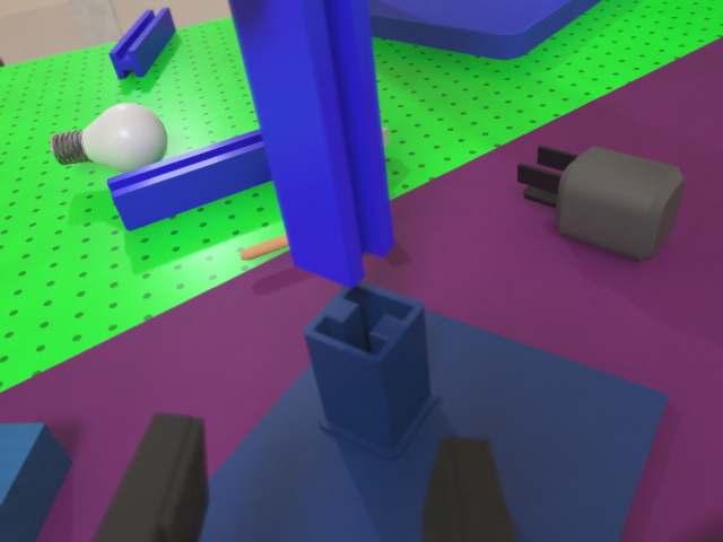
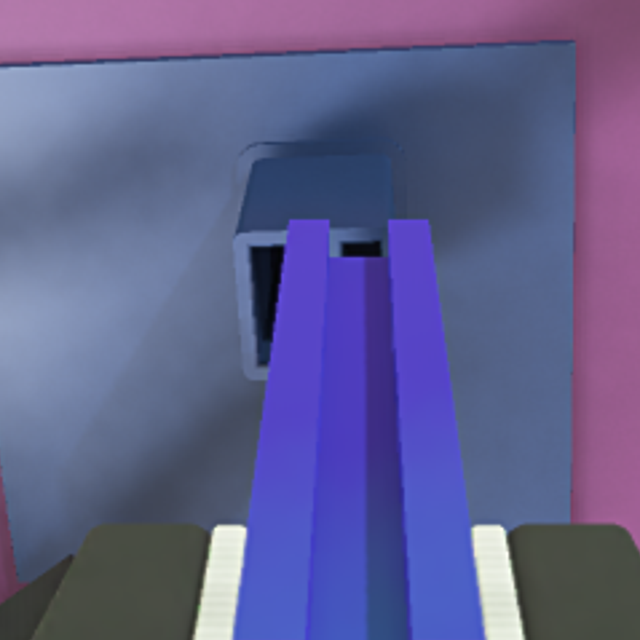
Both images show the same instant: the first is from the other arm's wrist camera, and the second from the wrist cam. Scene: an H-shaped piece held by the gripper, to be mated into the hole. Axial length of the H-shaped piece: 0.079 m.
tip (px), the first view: x=345, y=259
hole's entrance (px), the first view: x=363, y=317
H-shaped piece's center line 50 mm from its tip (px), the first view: x=302, y=22
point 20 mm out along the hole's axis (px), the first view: x=351, y=244
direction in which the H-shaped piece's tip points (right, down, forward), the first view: [0.12, 0.76, 0.63]
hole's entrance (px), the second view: x=318, y=305
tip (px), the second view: x=358, y=281
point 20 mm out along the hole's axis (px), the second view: x=313, y=376
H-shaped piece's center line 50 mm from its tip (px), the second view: x=358, y=512
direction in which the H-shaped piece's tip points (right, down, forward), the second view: [0.00, -0.35, 0.94]
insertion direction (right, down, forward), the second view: [0.00, -0.35, 0.94]
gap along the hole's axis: 9.9 mm
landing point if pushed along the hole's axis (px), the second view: x=358, y=250
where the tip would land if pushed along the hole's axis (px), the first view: x=351, y=293
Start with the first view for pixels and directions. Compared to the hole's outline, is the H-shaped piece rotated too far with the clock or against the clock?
with
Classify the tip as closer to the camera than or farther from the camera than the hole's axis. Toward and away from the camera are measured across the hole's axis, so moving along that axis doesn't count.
farther
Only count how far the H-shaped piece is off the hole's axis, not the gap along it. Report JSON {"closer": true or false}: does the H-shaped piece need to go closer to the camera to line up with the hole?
{"closer": true}
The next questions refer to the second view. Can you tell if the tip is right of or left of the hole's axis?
right
